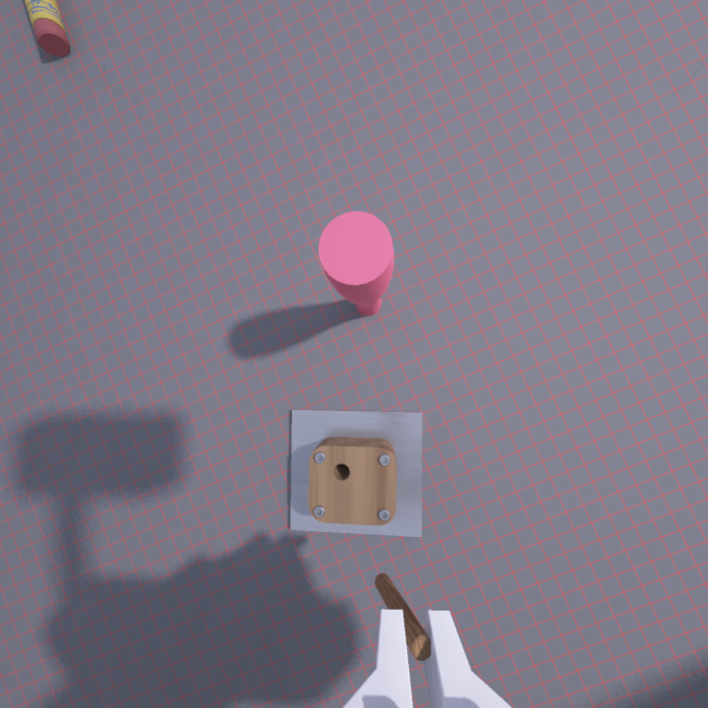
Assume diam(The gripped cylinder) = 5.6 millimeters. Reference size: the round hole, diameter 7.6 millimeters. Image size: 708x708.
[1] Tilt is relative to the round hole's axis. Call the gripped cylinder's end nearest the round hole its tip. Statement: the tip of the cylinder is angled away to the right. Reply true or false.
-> false

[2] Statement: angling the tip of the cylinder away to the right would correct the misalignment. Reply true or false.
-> true

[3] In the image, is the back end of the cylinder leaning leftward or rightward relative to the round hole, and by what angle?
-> Rightward, 15°

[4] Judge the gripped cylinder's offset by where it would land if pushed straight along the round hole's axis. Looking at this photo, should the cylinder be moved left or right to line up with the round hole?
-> It should be moved left.

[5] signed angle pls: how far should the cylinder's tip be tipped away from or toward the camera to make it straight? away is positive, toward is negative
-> -12°

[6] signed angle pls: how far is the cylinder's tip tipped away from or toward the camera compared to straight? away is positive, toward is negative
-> +12°

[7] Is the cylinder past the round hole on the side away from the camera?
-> Yes

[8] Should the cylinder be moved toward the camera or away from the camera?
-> toward the camera

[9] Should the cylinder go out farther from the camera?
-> No
